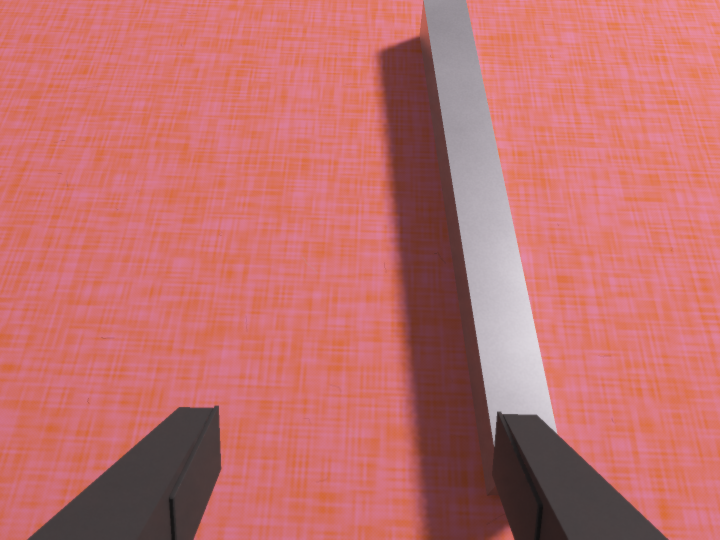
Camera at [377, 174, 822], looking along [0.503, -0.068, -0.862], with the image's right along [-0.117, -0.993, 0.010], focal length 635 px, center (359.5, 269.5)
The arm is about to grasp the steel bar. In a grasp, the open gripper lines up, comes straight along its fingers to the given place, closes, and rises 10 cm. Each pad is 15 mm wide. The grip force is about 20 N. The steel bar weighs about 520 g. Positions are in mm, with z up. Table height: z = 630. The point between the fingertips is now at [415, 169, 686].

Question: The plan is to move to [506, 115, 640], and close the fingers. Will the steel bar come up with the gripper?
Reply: Yes
